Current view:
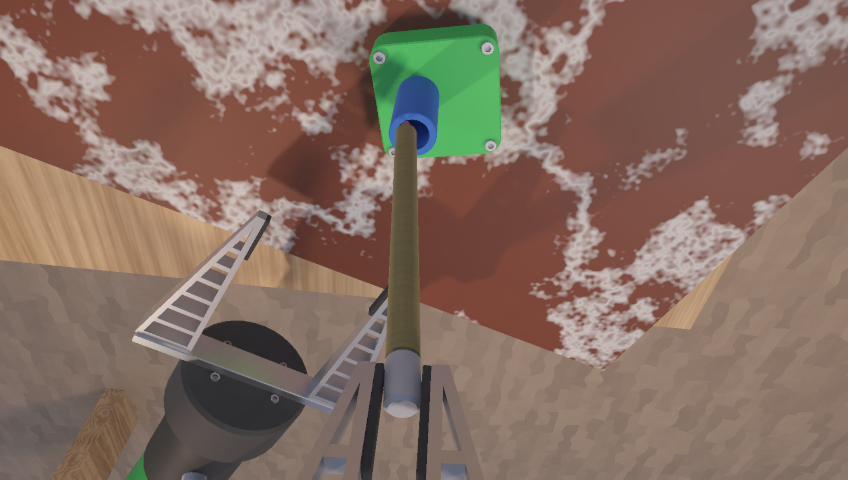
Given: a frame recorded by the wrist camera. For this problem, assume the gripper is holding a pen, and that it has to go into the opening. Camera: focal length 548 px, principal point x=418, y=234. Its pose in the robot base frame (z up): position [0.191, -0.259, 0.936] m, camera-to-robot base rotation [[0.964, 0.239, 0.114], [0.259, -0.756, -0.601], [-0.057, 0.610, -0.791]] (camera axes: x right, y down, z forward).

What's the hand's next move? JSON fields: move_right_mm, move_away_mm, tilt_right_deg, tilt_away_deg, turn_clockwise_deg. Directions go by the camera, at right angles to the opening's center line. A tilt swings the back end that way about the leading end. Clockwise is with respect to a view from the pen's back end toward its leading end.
{"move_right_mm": 3.8, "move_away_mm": 7.1, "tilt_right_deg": -4, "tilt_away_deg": 0, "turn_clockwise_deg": 0}
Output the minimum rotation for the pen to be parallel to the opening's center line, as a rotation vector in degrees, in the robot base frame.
[1, -4, 0]
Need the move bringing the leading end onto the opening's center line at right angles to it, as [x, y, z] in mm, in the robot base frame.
[4.6, -6.6, 0.0]
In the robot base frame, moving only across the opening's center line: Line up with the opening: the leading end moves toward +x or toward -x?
+x
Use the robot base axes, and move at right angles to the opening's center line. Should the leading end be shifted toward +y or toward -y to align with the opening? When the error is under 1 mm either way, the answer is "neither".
-y
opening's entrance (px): x=412, y=135
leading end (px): x=406, y=120
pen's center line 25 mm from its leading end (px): x=405, y=149
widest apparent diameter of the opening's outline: 34 px
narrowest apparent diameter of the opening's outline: 30 px
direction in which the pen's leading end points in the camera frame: [-0.01, -0.62, 0.79]
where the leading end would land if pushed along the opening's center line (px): x=406, y=119
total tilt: 4 deg
